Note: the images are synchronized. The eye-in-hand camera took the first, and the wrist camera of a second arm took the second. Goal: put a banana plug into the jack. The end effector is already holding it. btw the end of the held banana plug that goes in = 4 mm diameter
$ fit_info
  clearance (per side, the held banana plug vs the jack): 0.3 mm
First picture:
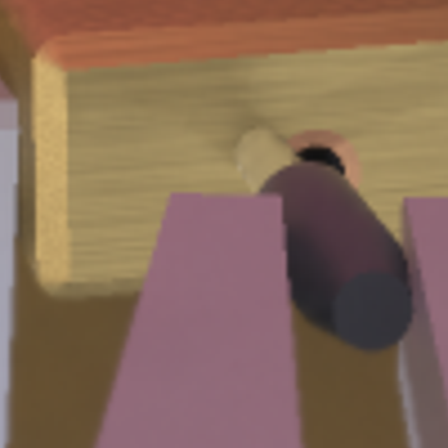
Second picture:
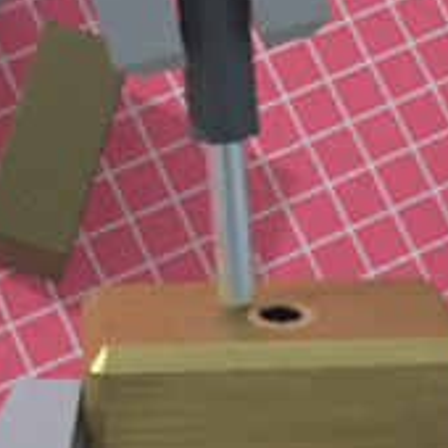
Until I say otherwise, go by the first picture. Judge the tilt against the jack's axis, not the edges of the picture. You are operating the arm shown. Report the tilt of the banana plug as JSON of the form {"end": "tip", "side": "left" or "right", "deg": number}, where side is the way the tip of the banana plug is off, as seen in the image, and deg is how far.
{"end": "tip", "side": "right", "deg": 5}
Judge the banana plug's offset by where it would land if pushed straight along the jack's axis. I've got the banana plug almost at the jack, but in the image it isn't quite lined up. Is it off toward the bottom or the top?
top
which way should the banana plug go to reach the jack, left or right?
right
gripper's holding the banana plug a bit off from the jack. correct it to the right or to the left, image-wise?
to the right
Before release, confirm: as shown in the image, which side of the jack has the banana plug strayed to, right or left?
Left
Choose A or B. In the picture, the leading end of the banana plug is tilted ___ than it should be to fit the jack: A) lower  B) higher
A
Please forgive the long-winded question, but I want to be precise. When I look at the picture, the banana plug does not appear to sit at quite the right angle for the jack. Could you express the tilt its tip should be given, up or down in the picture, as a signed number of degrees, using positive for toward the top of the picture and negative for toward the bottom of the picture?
+5°
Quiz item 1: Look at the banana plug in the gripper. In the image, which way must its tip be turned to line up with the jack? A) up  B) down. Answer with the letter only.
A
